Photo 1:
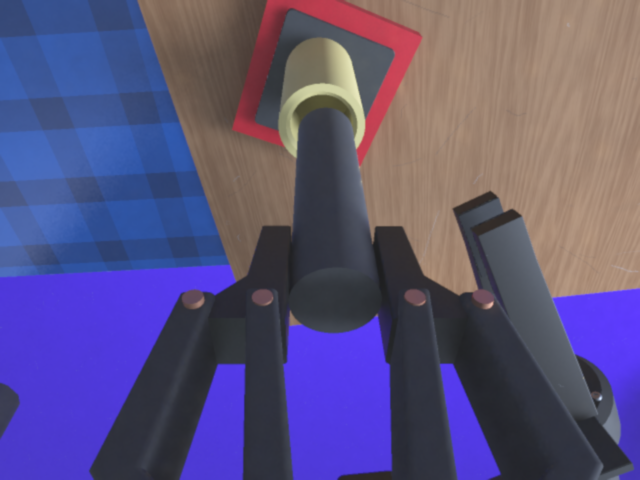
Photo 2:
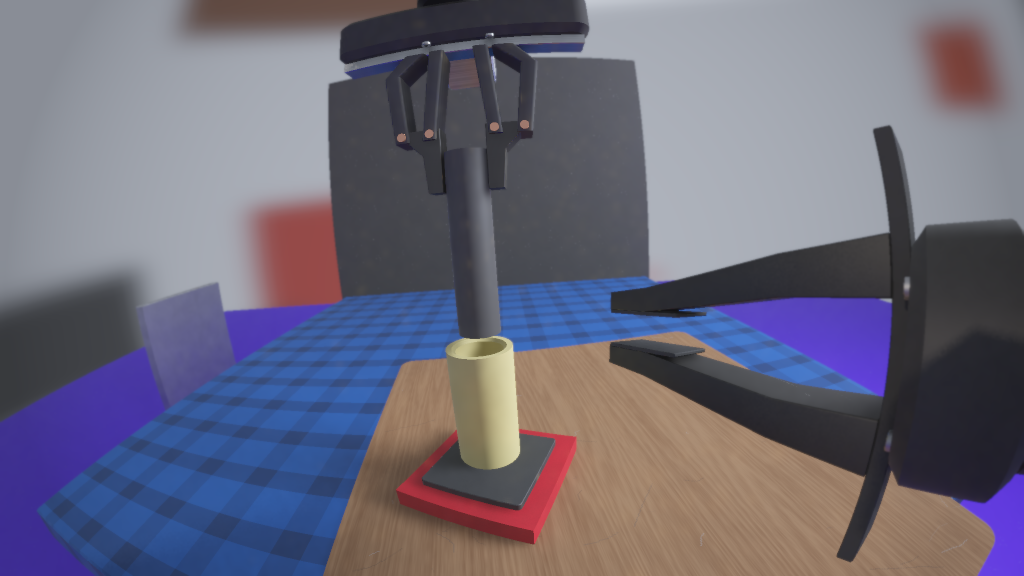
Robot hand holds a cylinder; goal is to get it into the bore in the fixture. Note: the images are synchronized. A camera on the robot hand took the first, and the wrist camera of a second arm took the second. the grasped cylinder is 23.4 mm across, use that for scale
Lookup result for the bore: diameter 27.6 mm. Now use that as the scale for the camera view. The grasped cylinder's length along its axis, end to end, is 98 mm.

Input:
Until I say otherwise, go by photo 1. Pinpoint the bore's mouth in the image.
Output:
(321, 126)
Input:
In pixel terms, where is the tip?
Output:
(325, 134)
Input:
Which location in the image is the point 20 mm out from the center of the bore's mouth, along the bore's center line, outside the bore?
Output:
(322, 147)
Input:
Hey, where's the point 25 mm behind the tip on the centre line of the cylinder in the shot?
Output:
(327, 162)
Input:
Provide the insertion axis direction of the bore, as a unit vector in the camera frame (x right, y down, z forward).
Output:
[-0.02, -0.62, 0.79]
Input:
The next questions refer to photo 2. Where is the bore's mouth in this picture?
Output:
(479, 346)
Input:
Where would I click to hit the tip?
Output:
(480, 332)
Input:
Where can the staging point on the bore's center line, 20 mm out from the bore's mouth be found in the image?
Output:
(475, 312)
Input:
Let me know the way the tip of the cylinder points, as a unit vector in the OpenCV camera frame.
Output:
[0.07, 0.98, 0.19]
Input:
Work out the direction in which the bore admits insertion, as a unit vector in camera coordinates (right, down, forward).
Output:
[0.06, 0.98, 0.20]
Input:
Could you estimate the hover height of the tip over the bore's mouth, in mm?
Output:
8.4 mm
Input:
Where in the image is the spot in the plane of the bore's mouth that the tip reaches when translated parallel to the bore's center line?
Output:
(481, 346)
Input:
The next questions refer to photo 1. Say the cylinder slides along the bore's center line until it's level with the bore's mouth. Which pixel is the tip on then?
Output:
(324, 126)
